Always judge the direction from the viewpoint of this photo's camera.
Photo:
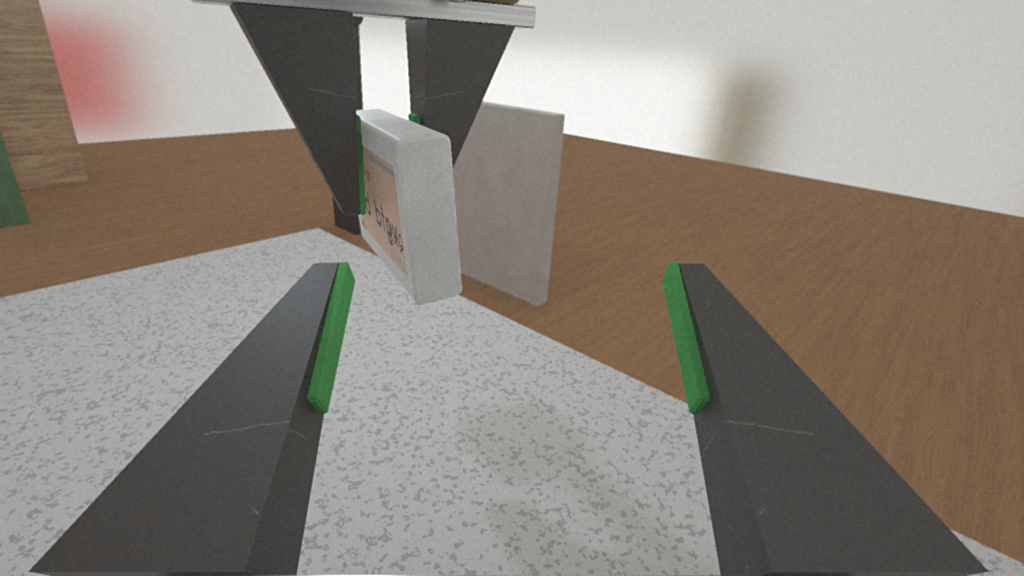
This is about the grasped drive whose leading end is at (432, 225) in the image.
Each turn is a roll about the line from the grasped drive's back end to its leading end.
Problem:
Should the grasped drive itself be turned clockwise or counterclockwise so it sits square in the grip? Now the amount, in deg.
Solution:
5 degrees clockwise
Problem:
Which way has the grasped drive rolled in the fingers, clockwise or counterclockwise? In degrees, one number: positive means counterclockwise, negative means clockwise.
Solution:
5
